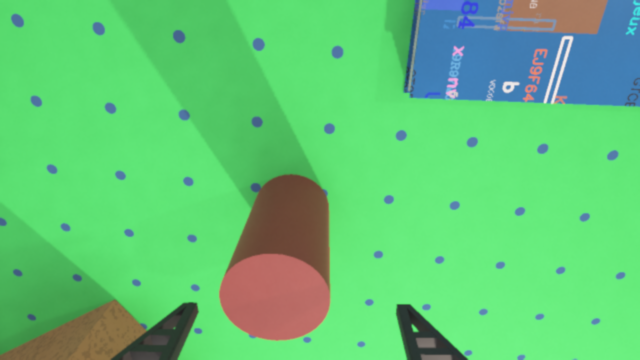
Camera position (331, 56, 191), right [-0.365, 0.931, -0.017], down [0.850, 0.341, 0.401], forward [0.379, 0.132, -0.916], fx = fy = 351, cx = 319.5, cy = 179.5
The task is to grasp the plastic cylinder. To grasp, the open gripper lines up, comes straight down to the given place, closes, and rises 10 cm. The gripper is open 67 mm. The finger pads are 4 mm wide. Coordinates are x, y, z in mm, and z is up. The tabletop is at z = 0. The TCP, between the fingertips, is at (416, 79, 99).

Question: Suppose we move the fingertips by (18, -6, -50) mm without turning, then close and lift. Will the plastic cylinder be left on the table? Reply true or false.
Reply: false

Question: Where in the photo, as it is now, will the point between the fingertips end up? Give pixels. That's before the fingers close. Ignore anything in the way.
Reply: (280, 255)

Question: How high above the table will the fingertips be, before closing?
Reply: 50 mm

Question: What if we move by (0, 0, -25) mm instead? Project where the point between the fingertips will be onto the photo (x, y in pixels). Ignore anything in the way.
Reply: (301, 261)

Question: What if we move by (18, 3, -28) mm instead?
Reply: (294, 292)

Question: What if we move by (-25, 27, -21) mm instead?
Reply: (391, 239)
